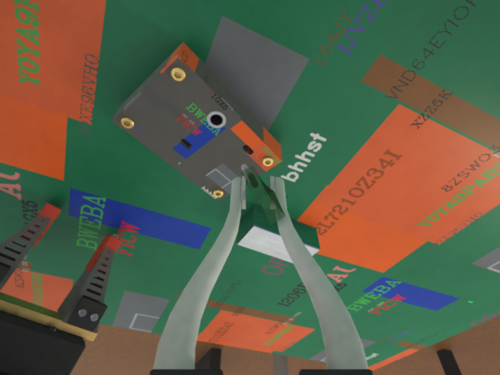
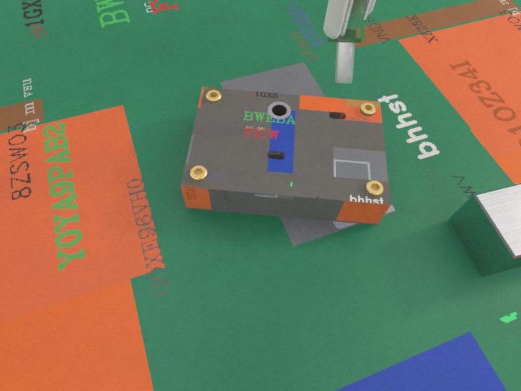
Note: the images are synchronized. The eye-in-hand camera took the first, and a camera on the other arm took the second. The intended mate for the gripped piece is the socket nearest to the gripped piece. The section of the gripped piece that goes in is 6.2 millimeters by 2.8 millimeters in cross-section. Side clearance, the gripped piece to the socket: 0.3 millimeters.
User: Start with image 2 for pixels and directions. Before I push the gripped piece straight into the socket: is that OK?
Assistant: Not yet. Tilt the gripped piece's tail end 13 deg to the right and 22 deg toward the viewer, pivoting on its tip. Twist it 18 deg anticlockwise, as seen from its tail end. Move the gripped piece 1.4 mm to the right. Then slide it straight in.
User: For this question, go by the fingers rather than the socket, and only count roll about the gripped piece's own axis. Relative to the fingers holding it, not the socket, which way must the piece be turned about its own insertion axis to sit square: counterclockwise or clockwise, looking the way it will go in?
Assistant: Clockwise
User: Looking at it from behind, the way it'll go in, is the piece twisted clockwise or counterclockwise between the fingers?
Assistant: counterclockwise
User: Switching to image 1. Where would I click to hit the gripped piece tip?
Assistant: (245,169)
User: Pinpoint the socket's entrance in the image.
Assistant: (247,149)
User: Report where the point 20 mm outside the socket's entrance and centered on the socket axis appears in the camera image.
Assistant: (247,175)
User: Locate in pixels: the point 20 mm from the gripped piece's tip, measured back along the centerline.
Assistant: (255,184)
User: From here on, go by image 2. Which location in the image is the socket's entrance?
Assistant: (337,115)
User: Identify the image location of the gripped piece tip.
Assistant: (343,81)
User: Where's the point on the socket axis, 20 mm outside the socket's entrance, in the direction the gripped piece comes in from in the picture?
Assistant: (349,75)
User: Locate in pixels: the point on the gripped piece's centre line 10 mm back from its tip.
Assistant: (345,52)
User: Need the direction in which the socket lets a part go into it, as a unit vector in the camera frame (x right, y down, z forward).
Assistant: [-0.03, 0.50, 0.86]
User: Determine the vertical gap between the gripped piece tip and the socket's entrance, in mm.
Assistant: 17.1
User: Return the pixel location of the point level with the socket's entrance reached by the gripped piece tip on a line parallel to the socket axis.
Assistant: (333,115)
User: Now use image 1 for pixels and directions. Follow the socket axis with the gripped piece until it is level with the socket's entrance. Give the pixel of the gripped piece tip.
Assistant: (245,148)
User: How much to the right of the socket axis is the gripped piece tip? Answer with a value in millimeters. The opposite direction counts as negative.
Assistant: -1.0
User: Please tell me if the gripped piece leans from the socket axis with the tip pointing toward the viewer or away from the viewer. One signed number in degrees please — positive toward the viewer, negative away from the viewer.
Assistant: -22
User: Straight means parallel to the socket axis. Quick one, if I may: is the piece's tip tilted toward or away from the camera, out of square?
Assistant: Away
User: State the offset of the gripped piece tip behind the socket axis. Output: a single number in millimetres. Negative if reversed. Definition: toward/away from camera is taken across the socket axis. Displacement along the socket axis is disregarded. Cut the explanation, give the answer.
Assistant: -1.1
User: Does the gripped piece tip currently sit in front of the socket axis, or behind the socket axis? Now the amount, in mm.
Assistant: 1.1 mm in front
